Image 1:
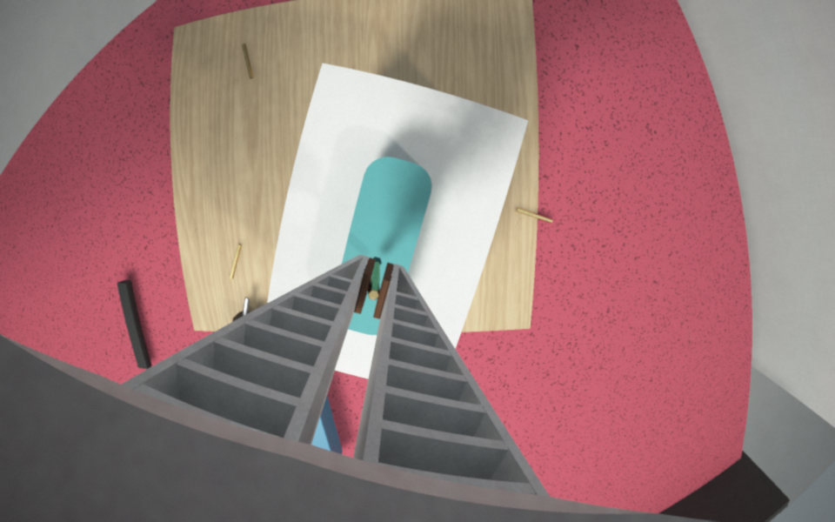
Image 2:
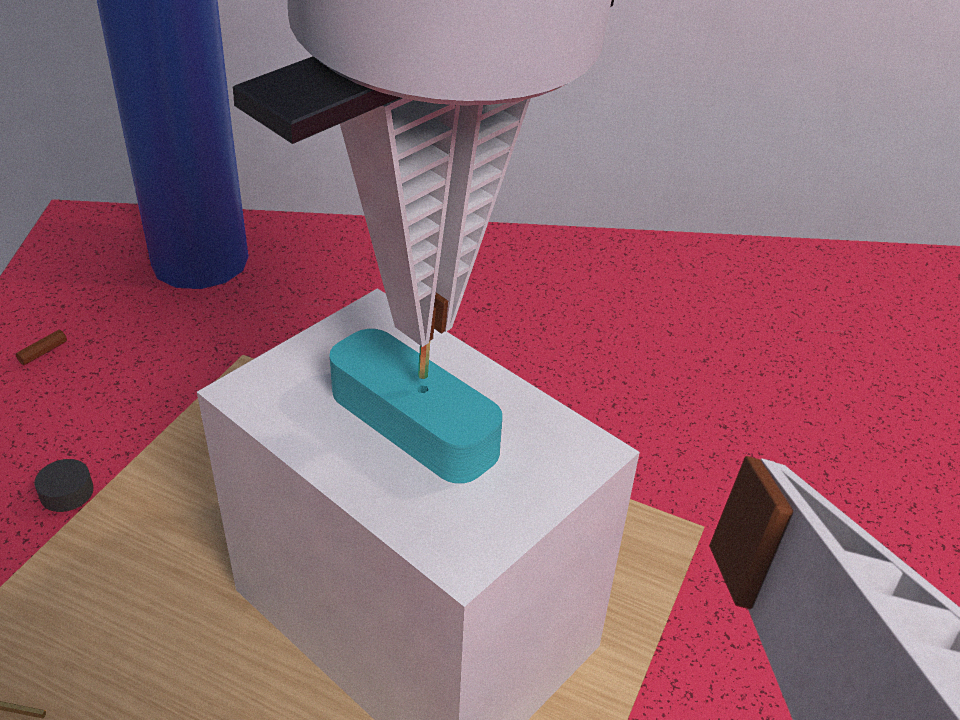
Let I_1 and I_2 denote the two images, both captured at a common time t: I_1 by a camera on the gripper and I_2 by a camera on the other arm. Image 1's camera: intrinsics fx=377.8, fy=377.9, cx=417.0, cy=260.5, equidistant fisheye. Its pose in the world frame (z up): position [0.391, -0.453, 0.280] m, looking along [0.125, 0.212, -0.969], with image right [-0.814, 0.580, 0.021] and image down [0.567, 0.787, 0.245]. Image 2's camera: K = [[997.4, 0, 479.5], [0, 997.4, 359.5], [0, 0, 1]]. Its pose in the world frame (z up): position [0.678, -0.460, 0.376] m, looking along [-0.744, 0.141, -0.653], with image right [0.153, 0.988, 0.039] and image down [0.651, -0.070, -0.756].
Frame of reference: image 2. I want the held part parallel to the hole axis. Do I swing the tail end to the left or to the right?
Left
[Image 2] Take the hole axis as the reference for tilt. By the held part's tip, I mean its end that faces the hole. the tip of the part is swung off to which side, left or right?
left
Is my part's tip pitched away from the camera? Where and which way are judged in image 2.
No.
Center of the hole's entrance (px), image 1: (376, 261)
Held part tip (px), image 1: (375, 265)
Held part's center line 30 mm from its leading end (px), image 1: (373, 293)
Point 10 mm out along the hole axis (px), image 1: (374, 268)
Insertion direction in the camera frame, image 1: [-0.02, -0.25, 0.97]
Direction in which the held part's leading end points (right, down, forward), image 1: [-0.09, -0.26, 0.96]
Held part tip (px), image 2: (422, 376)
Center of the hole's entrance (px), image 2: (422, 389)
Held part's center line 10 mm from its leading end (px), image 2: (424, 353)
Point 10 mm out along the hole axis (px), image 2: (422, 367)
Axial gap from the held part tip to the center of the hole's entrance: 5.8 mm
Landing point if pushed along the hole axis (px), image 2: (422, 388)
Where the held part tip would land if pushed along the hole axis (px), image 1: (376, 261)
